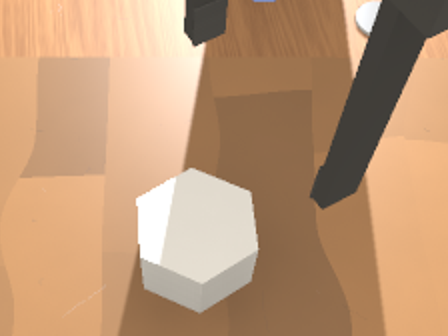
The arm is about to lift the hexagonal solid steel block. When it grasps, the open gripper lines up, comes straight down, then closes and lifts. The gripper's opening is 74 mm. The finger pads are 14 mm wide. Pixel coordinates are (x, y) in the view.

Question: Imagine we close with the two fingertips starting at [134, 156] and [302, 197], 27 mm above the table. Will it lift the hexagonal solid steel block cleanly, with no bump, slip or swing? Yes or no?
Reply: No
